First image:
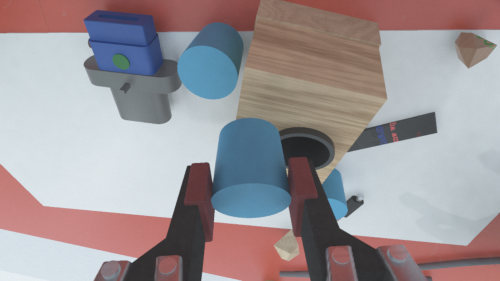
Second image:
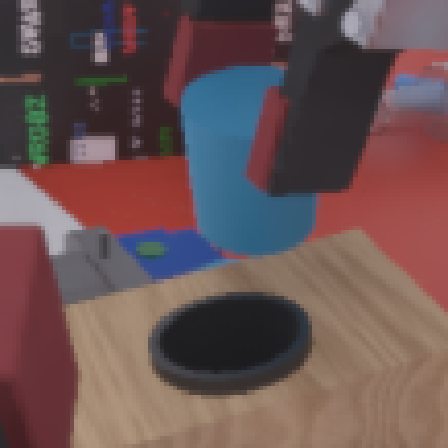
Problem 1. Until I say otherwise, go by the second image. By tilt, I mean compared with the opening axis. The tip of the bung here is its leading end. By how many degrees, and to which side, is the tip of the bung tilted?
4.6° to the left
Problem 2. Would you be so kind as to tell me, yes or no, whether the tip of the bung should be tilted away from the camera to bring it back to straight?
No
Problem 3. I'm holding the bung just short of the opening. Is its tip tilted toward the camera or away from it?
Away from the camera.
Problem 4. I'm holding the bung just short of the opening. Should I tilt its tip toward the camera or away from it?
Toward the camera.
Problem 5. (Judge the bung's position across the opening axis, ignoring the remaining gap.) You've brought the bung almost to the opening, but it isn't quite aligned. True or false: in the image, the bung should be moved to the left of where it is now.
True
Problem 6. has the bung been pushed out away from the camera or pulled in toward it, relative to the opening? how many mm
pushed out away from the camera, 31.8 mm
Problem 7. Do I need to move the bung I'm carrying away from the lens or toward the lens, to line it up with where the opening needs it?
I need to move it toward the lens.
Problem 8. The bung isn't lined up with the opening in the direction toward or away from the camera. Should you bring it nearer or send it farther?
Nearer
